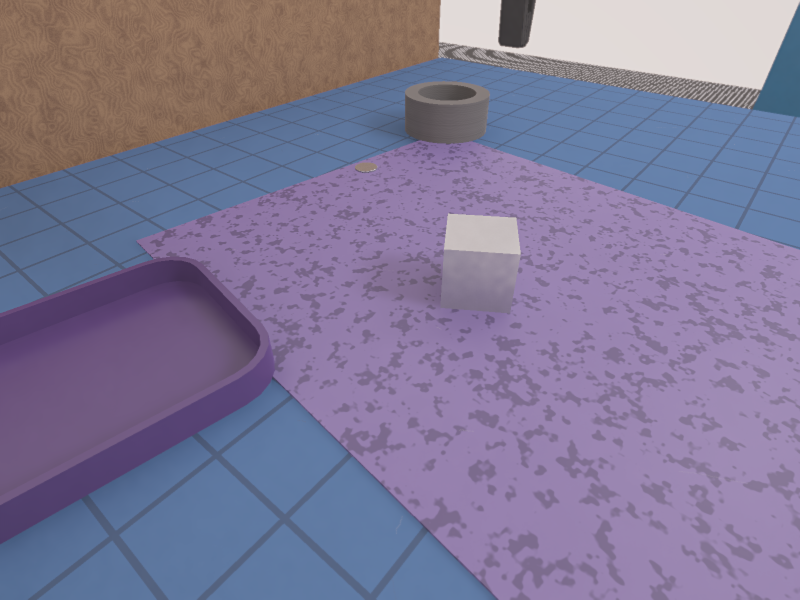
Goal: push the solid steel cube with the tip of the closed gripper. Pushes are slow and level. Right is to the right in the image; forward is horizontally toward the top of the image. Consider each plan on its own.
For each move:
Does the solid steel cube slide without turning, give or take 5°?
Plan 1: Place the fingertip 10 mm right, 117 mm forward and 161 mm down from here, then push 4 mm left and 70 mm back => Yes
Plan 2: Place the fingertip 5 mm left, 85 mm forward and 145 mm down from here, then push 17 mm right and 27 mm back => No
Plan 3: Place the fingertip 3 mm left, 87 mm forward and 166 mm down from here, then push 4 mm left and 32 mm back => No
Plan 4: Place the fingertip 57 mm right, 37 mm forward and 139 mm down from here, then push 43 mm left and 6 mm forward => Yes
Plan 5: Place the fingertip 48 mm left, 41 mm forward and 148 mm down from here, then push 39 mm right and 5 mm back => No
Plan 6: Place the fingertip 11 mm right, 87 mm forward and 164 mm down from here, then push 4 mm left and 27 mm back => Yes
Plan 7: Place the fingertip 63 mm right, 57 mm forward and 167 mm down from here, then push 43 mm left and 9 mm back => Yes
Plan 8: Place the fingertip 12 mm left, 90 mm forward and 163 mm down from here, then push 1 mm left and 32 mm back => No
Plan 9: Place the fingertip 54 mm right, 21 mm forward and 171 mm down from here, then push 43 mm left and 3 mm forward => No
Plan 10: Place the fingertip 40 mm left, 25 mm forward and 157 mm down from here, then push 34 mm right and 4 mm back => No
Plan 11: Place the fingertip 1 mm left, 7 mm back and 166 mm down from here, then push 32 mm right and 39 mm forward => No
